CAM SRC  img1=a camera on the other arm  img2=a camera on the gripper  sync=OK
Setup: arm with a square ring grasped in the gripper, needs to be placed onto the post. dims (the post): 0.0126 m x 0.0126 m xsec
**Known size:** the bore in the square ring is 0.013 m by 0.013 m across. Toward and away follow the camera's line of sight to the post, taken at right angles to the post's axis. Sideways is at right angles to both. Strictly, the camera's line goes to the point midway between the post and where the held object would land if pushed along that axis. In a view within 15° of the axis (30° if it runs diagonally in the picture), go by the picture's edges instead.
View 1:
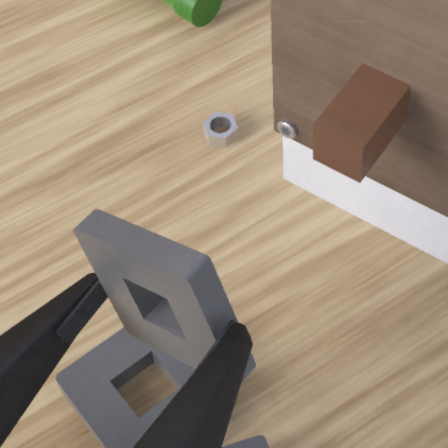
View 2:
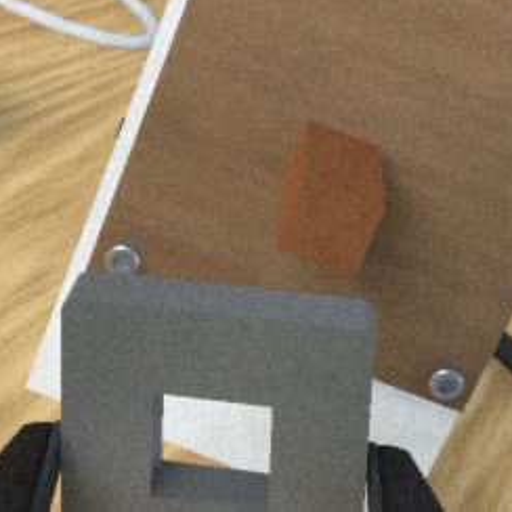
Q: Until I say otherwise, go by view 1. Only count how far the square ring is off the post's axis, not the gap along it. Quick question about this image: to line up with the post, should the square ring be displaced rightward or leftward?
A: It should be displaced rightward.
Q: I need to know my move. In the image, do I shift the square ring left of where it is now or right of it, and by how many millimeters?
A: Right of it, 9 mm
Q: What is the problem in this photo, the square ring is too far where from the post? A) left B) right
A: A
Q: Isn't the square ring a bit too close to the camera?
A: No
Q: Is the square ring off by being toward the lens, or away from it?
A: Away from the lens, 9 mm.
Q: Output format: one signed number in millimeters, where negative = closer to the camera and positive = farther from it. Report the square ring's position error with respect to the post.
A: 9
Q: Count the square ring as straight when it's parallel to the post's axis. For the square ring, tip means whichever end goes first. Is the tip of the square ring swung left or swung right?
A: It's swung right.
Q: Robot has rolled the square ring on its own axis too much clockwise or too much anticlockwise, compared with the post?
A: anticlockwise
